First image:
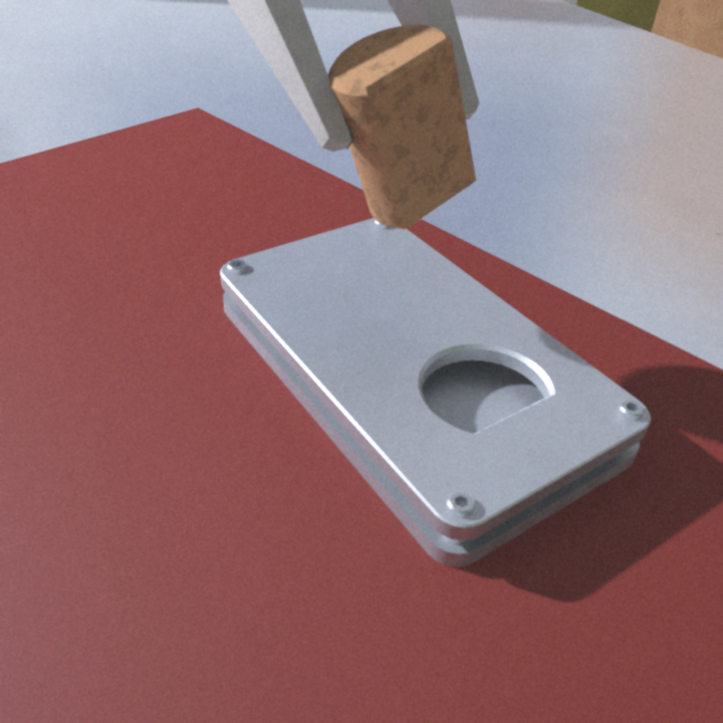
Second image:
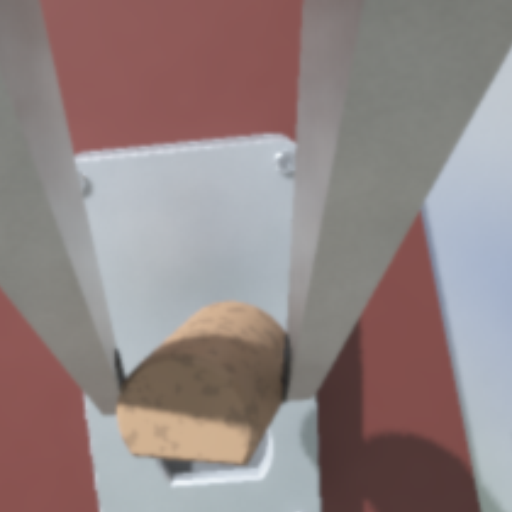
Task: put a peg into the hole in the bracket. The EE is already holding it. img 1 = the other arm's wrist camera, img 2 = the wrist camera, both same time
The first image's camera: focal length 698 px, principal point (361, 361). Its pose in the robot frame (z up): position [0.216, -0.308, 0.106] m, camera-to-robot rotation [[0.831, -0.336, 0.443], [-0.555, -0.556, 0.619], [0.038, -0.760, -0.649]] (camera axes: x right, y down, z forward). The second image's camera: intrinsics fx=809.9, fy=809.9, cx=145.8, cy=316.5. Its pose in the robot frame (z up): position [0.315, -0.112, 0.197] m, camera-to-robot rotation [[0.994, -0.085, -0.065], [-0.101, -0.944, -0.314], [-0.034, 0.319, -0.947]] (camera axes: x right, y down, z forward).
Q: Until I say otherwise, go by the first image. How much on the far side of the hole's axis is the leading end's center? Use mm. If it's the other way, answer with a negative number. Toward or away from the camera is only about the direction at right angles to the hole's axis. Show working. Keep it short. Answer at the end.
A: The first image: leading end at (422, 196), hole at (486, 386)
The second image: leading end at (236, 358), hole at (213, 449)
Let g be the gap along the axis, d the offset away from the first image's camera, and s the offset to the right in the first image
s ≈ -22.9 mm
In the first image it looks 44.7 mm out along the axis: 0.75 g + 0.66 d + 0.06 s = 44.7
In the second image it looks -20.0 mm out along the axis: 0.47 g - 0.63 d + 0.62 s = -20.0
Solving: g = 32.2 mm, d = 33.2 mm
Final answer: 33.2
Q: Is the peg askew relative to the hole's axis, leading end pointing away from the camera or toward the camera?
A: Away
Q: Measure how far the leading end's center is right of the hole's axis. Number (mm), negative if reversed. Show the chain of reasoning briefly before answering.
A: Leading end at (422, 196), hole at (486, 386)
Gap along the axis ≈ 32.2 mm
Pushed straight in, it lands at (412, 298)
Its miss has a component of 86.0 px left
Scale that way ≈ 3.76 px/mm
Offset = 86.0 / 3.76 = 22.9 mm
Final answer: -22.9
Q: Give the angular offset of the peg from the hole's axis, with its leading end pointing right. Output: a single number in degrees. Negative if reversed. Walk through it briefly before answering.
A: Leading end at (422, 196)
30 mm back along its center line: (396, 89)
If it were straight, that would be at (435, 77)
The difference has a component of 35.3 px left
At about 4.37 px/mm, that's 35.3 / 4.37 = 8.1 mm
Its rear end leans asin(8.1 / 30) = 16° that way, so its leading end points right
Final answer: 16
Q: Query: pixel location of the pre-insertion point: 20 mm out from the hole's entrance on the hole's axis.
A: (499, 322)
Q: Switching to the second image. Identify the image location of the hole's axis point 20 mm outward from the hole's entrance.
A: (216, 485)
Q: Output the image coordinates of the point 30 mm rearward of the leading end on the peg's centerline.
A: (196, 408)
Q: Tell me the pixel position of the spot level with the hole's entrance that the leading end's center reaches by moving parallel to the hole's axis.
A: (227, 314)
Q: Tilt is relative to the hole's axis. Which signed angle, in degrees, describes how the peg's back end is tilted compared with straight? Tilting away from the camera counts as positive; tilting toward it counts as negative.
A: -4°
